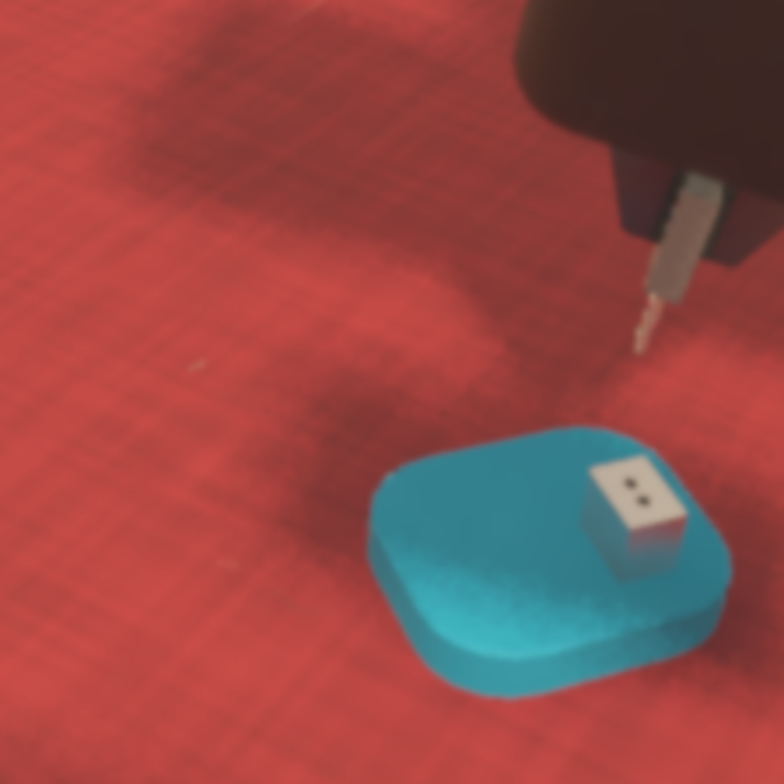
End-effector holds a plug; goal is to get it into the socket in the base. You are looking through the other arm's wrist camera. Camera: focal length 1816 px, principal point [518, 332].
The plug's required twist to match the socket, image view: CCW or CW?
CCW
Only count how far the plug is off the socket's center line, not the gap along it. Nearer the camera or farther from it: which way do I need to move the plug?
Nearer the camera.
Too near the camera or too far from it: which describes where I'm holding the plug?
Too far from it.
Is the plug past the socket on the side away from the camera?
Yes
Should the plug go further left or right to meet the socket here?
right
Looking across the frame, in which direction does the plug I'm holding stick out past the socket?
To the left.
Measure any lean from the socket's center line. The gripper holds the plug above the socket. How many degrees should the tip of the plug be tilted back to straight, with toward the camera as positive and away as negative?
-5°
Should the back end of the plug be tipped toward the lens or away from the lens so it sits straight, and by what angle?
Toward the lens, 5°
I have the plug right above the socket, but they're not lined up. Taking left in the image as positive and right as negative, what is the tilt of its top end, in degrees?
-9°
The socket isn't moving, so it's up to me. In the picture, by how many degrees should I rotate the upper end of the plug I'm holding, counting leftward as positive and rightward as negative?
9°
